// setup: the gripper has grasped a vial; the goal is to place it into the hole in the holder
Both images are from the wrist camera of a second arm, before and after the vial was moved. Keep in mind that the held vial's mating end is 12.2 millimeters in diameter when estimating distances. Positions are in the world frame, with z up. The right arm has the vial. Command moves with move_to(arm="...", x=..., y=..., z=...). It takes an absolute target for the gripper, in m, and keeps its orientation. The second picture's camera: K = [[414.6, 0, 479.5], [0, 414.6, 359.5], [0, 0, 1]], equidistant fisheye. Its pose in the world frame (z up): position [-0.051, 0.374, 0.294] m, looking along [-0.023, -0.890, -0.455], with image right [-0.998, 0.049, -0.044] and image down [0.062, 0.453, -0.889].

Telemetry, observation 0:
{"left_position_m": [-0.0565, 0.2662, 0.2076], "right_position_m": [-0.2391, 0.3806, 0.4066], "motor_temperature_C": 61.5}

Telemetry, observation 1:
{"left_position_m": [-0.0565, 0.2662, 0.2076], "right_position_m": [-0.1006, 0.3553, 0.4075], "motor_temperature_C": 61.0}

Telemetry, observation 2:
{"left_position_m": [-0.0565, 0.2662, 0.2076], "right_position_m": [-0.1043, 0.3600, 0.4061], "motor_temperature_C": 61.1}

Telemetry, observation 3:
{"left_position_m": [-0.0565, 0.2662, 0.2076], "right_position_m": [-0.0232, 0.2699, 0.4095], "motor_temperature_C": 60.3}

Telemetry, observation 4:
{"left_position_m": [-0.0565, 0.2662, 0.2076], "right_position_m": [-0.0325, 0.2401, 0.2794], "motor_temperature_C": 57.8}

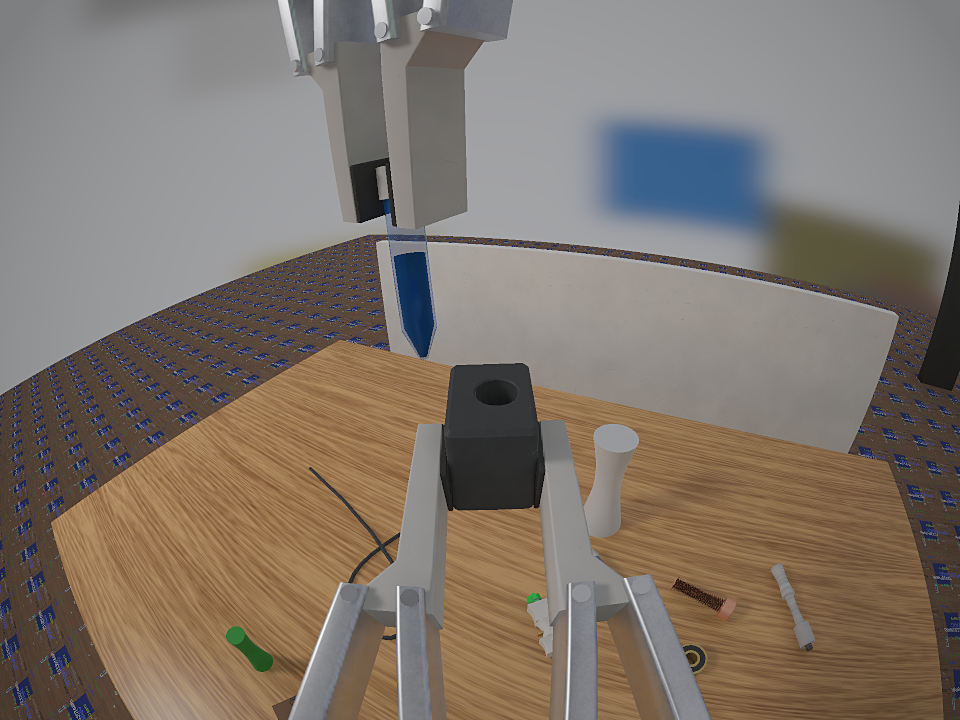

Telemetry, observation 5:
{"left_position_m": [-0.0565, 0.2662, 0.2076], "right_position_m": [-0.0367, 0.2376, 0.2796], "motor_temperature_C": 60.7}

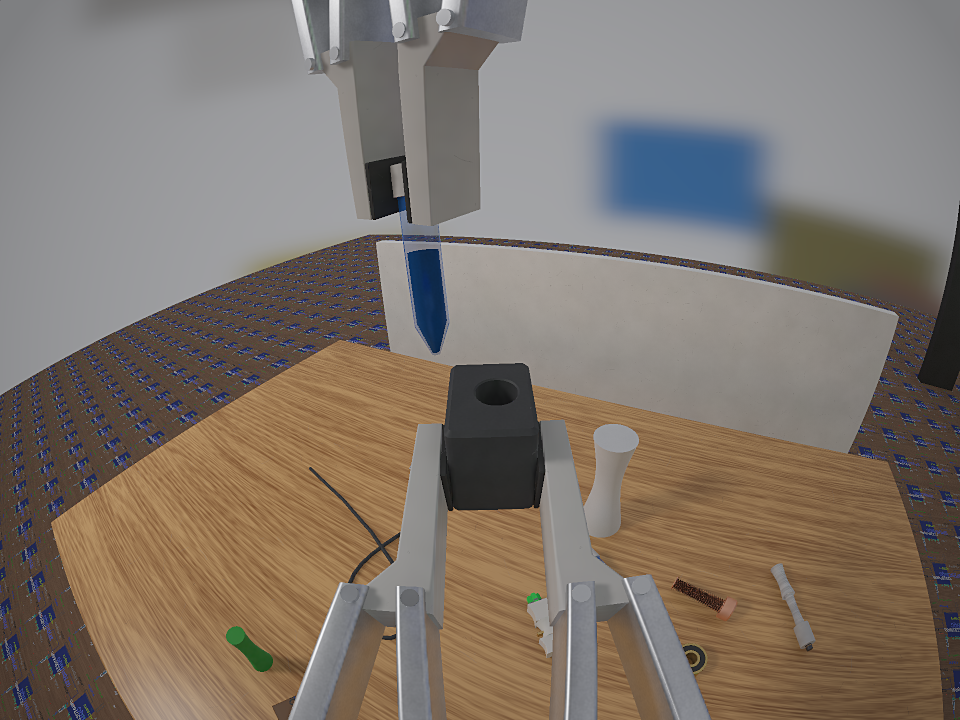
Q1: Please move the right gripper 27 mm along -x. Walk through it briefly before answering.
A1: Now at [-0.0367, 0.2376, 0.2796]
Move by [-0.0270, 0.0000, 0.0000]
x: -0.0367 - 0.0270 = -0.0637
y: 0.2376 + 0.0000 = 0.2376
z: 0.2796 + 0.0000 = 0.2796
Final answer: move_to(arm="right", x=-0.0637, y=0.2376, z=0.2796)
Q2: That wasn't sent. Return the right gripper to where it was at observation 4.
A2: move_to(arm="right", x=-0.0325, y=0.2401, z=0.2794)
